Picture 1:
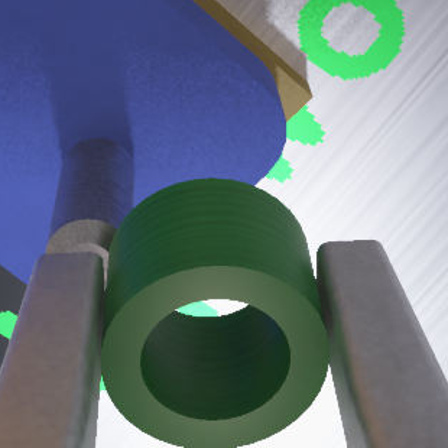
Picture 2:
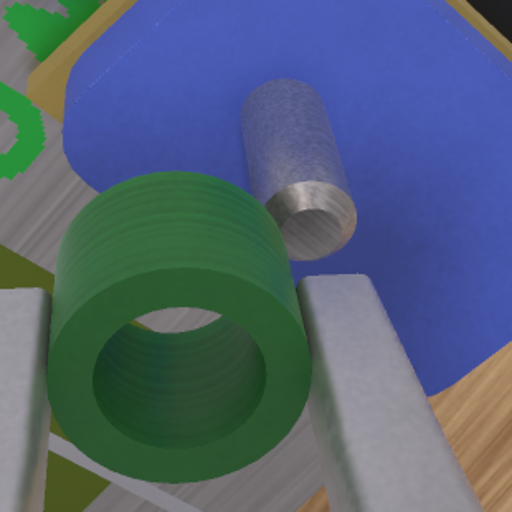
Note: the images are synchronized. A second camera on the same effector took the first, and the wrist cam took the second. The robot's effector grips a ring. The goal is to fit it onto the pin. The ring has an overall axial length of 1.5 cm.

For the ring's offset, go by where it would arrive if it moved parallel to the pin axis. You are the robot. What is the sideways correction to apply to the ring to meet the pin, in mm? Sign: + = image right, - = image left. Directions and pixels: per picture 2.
+14.8 mm
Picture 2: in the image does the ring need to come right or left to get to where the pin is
right
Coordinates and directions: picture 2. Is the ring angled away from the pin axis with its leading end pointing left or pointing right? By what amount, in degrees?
Left, 1°
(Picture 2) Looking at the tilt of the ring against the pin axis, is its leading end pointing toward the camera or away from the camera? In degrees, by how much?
Away, 4°
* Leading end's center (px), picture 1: (208, 263)
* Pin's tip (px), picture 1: (86, 266)
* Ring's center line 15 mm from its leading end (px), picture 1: (215, 360)
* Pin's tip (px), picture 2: (310, 234)
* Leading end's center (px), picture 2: (172, 270)
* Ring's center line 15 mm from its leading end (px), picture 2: (179, 378)
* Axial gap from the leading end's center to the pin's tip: 2.7 mm
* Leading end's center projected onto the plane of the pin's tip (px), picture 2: (170, 252)
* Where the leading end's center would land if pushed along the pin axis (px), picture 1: (207, 249)
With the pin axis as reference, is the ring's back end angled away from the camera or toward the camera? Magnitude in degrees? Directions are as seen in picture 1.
Away, 4°
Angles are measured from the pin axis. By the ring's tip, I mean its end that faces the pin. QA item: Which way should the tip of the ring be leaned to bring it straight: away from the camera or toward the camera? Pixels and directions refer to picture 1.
The tip should be leaned 4° away from the camera.
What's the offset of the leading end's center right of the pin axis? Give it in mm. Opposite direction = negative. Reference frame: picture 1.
14.6
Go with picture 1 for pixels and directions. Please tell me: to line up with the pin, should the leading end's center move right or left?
Left
